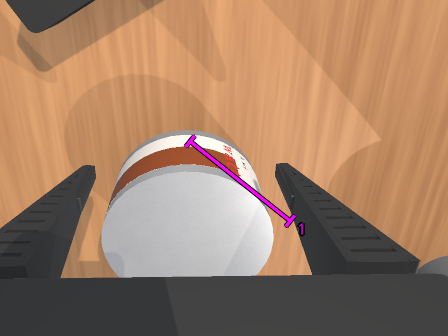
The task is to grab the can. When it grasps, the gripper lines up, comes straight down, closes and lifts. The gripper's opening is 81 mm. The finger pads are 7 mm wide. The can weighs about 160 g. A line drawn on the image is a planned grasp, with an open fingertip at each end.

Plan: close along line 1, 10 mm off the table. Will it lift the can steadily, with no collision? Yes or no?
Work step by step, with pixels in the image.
Open fingertips: (190, 141) and (290, 220)
Way in: a finger hits the can at (188, 170).
Answer: No
